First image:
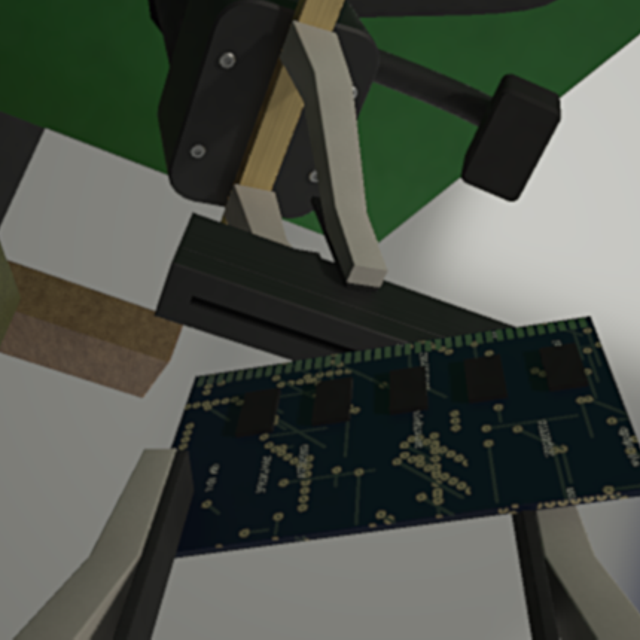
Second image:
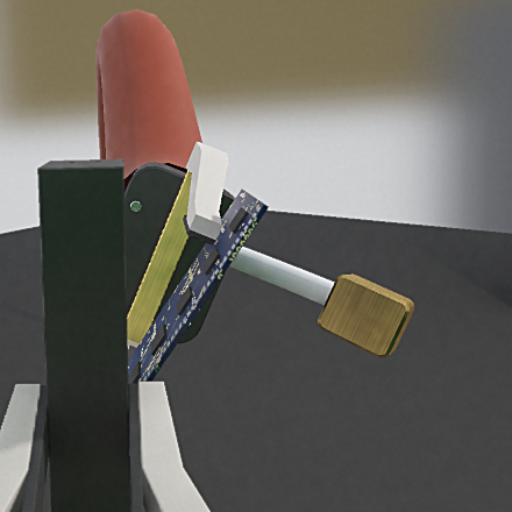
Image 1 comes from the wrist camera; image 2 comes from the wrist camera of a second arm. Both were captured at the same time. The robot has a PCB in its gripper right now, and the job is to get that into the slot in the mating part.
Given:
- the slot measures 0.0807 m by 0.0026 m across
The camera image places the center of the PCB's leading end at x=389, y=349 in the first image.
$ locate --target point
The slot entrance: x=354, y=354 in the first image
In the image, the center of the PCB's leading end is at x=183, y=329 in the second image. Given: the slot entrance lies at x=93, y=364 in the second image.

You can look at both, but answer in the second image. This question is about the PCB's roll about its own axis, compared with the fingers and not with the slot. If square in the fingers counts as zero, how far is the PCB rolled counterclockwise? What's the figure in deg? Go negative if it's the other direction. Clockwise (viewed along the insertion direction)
+10
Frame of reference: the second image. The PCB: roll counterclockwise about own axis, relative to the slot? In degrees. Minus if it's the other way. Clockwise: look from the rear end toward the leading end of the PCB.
+33
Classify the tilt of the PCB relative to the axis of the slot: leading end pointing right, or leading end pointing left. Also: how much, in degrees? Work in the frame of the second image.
left, 3°
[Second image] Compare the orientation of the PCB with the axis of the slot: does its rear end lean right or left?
right
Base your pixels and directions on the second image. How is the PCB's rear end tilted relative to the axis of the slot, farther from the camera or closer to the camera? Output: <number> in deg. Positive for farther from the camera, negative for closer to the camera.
+2
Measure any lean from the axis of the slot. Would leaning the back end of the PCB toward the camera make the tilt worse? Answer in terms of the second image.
No
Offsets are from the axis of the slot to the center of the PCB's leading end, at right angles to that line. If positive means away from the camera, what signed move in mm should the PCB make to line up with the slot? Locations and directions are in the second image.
-2.2 mm
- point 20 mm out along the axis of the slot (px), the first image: x=351, y=410
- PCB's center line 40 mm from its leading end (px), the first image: x=387, y=491
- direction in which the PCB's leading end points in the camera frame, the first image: [0.01, -0.48, 0.88]
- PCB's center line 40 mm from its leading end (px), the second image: x=178, y=294
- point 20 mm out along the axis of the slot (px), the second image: x=96, y=336
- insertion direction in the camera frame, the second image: [-0.01, 0.15, -0.99]
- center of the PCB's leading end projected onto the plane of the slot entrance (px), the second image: x=193, y=364
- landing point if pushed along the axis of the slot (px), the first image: x=390, y=277
